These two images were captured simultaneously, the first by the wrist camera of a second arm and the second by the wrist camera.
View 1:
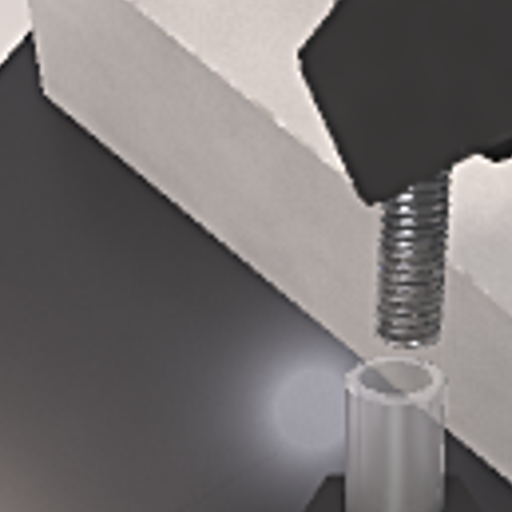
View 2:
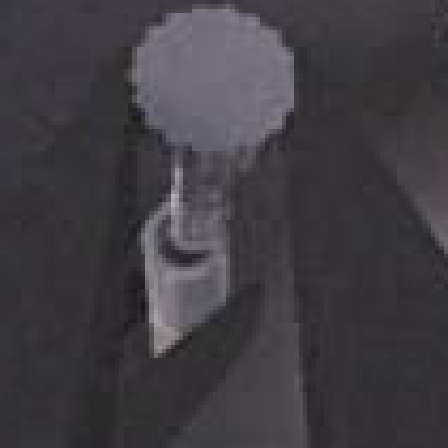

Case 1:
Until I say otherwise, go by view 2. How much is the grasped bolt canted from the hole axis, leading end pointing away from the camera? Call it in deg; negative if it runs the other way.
0
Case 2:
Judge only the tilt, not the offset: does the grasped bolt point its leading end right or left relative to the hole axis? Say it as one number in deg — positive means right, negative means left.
-3
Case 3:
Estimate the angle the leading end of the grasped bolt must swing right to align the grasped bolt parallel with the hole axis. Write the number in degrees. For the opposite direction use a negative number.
3
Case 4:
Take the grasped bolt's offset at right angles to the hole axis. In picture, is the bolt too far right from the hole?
Yes
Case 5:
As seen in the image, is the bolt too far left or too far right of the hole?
Too far right
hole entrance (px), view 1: (395, 377)
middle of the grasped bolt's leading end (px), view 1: (407, 336)
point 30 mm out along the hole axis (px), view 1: (399, 126)
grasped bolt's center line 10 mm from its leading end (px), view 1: (412, 254)
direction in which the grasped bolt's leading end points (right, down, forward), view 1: [-0.04, 0.92, 0.39]
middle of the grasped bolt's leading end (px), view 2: (196, 225)
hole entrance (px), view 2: (186, 237)
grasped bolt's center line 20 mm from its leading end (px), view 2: (205, 156)
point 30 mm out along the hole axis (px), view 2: (183, 134)
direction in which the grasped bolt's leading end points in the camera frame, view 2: [-0.04, 0.60, 0.80]
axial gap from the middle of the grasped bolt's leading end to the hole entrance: 5 mm
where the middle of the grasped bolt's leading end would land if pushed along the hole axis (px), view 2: (196, 240)
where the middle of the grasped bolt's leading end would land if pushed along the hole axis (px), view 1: (406, 374)
